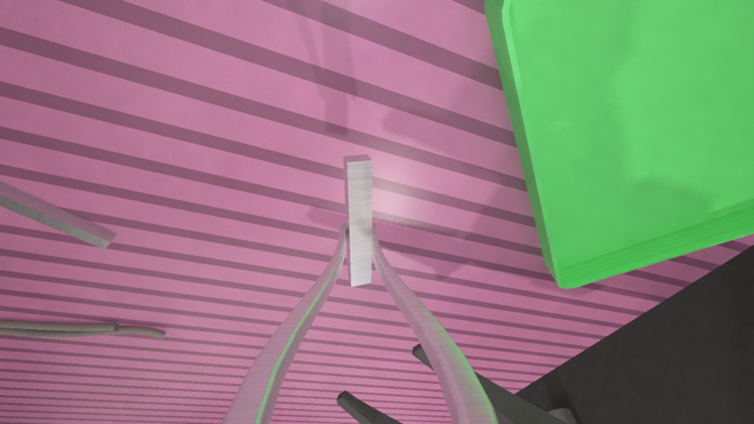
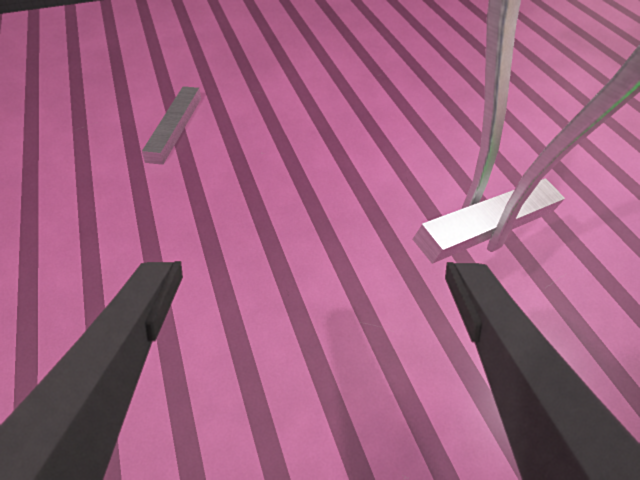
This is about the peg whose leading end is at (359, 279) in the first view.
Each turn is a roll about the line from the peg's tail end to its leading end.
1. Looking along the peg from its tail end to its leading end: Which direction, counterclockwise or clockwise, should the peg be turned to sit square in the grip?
Clockwise
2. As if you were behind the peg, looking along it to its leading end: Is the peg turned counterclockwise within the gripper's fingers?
Yes
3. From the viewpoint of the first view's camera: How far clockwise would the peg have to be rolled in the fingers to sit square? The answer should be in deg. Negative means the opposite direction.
14
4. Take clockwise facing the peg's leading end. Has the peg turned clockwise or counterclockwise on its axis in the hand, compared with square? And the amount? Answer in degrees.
Clockwise, 14°
